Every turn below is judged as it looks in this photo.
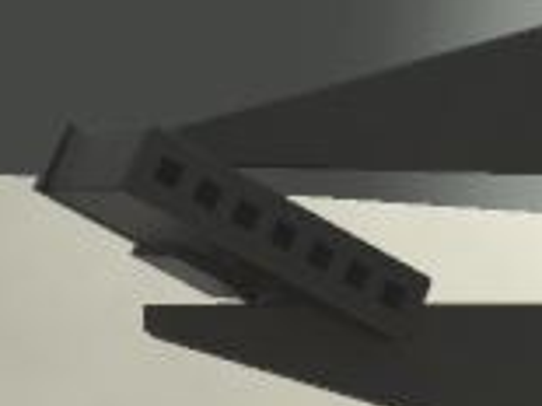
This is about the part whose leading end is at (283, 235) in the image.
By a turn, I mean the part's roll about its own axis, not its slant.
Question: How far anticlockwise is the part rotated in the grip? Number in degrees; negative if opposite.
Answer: -25
